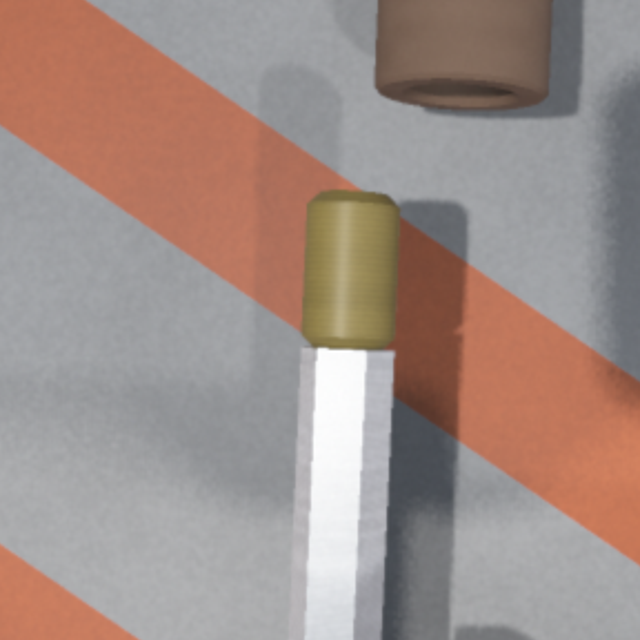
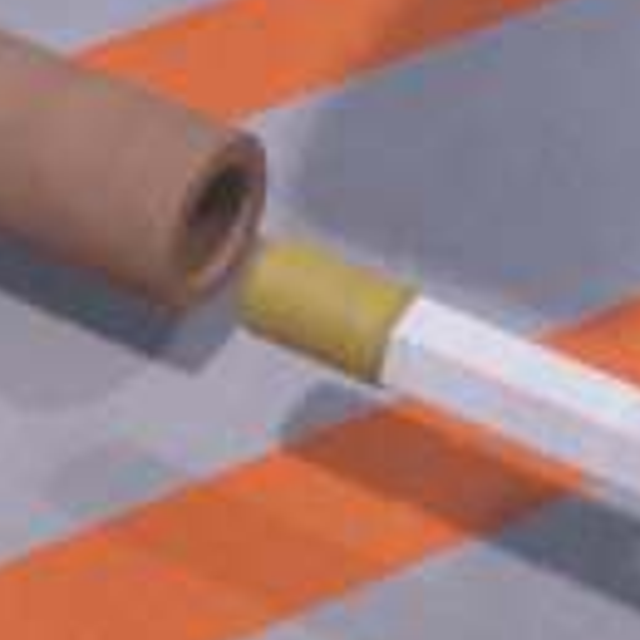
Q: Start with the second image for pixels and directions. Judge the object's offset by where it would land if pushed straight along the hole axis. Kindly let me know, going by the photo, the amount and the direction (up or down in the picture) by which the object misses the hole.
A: Down, 2.5 mm

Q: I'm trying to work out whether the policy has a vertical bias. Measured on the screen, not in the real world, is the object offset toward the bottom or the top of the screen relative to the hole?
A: Bottom

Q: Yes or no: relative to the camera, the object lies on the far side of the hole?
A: No

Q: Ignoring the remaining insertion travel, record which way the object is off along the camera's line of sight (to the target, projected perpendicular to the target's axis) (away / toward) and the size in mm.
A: Toward, 10.2 mm
